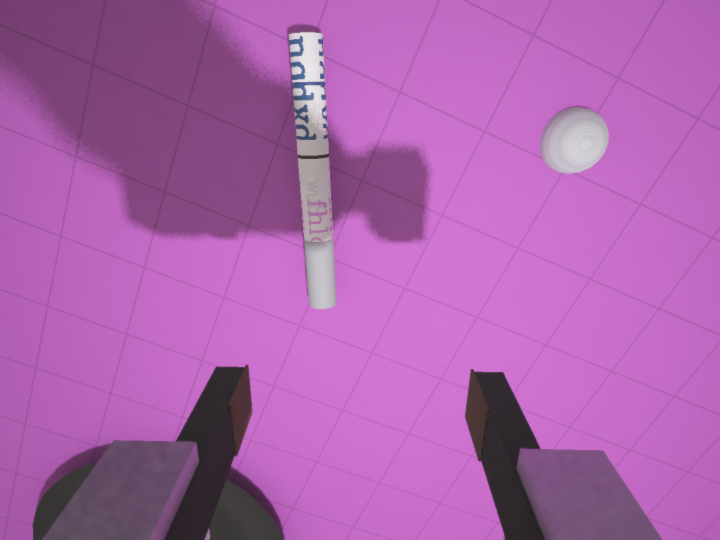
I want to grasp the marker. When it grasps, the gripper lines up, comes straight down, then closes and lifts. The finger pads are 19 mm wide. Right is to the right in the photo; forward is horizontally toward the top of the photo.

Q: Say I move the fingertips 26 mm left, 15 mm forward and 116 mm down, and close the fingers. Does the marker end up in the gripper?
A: Yes

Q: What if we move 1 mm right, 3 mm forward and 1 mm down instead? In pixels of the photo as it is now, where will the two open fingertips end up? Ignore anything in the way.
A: (254, 381) and (471, 385)

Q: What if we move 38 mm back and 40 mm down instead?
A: (279, 405) and (440, 408)

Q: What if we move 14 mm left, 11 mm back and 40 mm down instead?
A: (242, 351) and (411, 355)

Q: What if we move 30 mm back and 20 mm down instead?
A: (269, 420) and (450, 423)

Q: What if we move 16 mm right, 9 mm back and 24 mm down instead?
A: (309, 369) and (494, 373)

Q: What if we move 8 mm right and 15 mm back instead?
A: (278, 424) and (487, 429)

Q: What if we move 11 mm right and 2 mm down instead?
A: (286, 385) and (500, 389)

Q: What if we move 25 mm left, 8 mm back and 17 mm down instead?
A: (194, 377) and (387, 381)
